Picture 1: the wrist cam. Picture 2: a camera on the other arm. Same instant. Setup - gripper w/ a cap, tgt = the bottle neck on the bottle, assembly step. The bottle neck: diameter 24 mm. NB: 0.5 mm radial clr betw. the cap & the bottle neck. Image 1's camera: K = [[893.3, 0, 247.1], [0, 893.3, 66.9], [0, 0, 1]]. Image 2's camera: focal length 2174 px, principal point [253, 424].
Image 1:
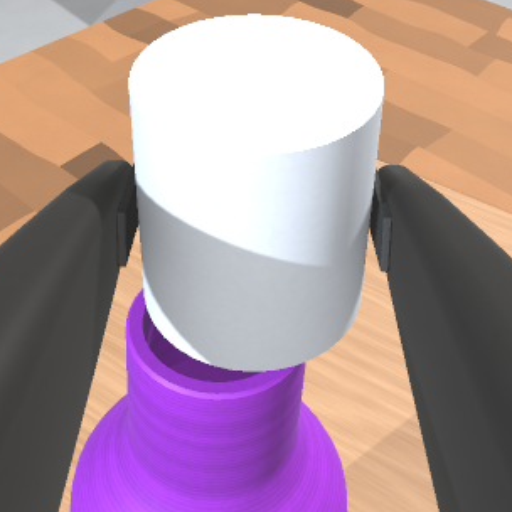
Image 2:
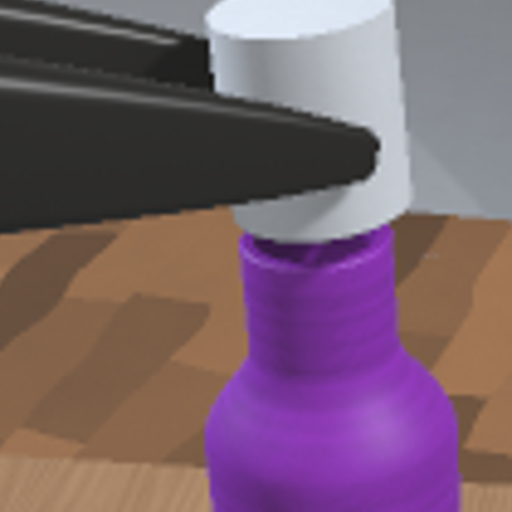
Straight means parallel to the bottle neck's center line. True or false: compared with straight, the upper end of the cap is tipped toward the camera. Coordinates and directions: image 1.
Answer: True
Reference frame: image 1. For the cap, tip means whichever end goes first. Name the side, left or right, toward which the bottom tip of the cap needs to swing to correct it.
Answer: left
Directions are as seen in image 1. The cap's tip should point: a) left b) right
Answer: a
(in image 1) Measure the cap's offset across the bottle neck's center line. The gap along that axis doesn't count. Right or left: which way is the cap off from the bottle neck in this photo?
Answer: It's off to the right.
